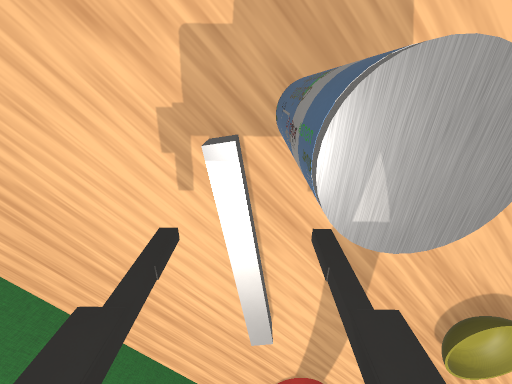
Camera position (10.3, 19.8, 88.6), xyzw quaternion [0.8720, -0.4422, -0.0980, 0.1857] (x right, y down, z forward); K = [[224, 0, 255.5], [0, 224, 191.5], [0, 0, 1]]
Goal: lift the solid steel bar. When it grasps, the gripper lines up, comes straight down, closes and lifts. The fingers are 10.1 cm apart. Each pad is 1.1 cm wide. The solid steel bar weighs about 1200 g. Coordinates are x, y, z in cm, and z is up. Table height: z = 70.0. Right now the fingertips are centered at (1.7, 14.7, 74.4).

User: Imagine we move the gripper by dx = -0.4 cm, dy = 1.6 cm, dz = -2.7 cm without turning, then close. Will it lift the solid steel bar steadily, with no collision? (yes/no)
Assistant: no
